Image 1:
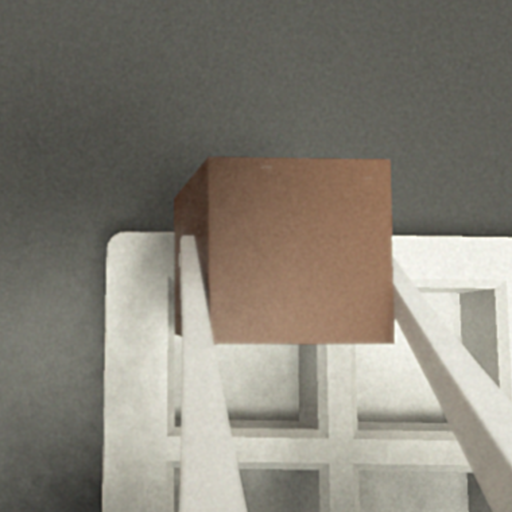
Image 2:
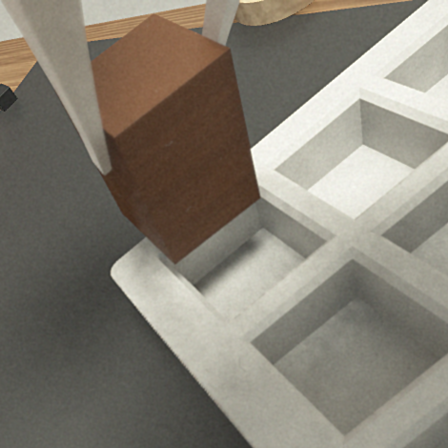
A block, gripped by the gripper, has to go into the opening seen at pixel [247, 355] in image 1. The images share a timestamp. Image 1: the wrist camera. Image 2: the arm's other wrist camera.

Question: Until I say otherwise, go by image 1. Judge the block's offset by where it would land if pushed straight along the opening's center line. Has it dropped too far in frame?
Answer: No
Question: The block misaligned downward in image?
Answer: No
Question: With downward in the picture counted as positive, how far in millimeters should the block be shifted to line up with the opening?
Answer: +20 mm
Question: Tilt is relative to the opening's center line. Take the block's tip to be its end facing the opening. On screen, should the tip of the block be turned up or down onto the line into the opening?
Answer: down
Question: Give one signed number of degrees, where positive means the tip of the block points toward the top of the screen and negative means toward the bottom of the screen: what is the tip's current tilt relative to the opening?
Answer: 3
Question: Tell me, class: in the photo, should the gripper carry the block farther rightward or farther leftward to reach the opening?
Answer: It should carry it farther rightward.
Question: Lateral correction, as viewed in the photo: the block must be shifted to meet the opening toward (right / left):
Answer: Right
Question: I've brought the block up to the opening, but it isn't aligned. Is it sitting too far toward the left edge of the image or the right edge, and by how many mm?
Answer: The left edge, 2 mm
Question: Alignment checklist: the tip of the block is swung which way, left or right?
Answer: left
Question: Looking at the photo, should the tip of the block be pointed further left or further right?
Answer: It should be pointed further right.
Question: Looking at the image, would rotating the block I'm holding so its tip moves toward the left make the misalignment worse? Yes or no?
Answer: Yes
